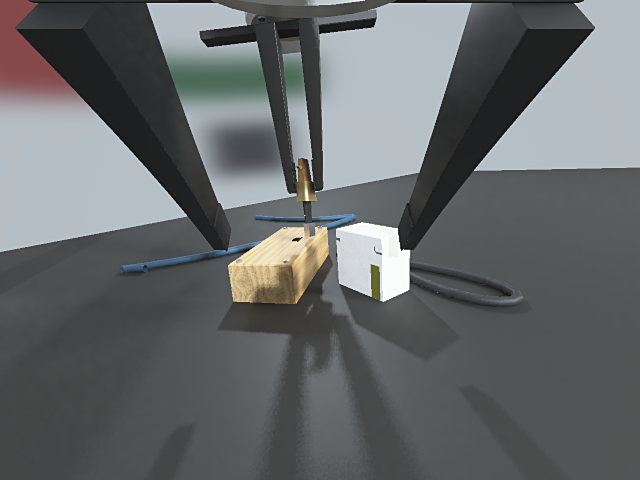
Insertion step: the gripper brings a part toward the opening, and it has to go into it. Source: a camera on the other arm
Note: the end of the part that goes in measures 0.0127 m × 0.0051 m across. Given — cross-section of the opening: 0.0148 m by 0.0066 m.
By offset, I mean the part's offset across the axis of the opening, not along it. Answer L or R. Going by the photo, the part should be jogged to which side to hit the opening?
L
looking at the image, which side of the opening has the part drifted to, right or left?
right
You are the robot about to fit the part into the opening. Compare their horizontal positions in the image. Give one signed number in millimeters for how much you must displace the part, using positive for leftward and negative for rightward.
+10.8 mm
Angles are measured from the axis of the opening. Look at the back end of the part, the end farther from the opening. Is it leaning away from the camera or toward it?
Away
